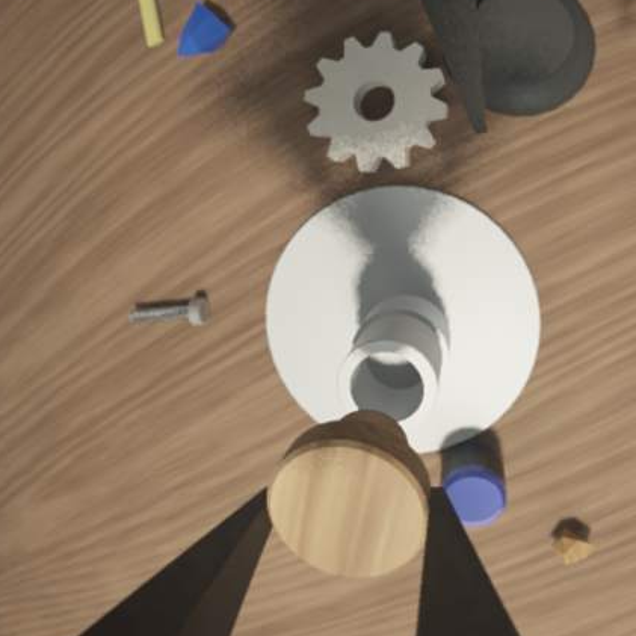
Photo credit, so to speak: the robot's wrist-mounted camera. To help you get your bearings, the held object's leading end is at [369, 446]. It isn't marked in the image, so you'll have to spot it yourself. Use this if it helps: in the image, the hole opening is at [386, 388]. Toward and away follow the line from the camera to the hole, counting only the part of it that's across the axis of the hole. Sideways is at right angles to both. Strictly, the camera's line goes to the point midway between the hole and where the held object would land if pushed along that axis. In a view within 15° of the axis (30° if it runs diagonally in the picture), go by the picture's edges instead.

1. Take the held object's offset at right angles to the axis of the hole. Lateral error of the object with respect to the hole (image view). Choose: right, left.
Right
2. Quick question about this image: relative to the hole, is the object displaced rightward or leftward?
It's displaced rightward.
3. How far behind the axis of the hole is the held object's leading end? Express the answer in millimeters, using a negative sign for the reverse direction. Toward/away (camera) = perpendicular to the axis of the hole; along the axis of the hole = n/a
-2.9
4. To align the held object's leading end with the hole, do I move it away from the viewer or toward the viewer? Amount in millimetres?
2.9 mm away
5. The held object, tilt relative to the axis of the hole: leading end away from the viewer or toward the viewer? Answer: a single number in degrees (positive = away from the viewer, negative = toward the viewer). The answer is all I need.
1
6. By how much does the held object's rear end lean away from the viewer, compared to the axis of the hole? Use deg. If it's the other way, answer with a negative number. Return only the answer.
-1
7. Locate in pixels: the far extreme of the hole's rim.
[374, 420]
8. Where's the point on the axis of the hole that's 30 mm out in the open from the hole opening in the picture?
[370, 431]
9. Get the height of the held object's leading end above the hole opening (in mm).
42.9
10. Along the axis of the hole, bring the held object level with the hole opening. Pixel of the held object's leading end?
[392, 381]
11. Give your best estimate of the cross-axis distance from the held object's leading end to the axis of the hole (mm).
3.1
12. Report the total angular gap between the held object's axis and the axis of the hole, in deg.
2
